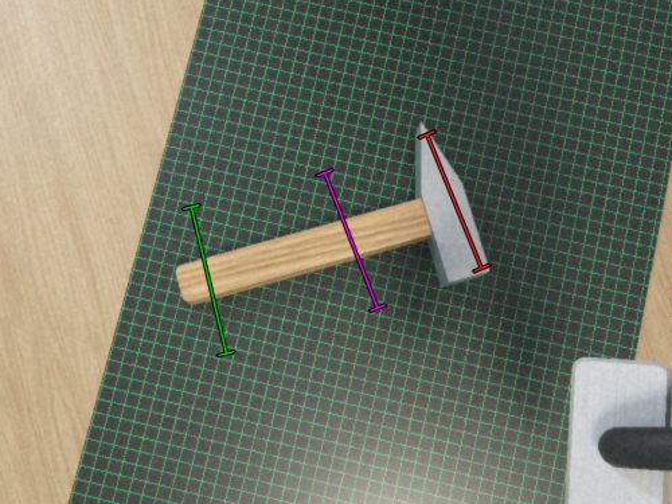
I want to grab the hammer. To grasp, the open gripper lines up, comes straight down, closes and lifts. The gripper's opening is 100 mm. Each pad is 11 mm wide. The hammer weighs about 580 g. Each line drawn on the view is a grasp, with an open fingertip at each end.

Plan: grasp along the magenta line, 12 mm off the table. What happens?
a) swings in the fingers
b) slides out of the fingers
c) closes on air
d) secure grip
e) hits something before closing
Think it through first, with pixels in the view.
Open fingertips: [324, 172] and [377, 308]
Way in: clear.
The fingers overlap it by 9 mm from their tips.
Width at the pads: 25 mm
Once gripped, the pads press on it about 5° from head-on.
Weight: about 580 g
Center of mass: [432, 221], 57 mm horizontally from the middle of where it's gripped
That's more twist than the pads can resist.
Answer: a
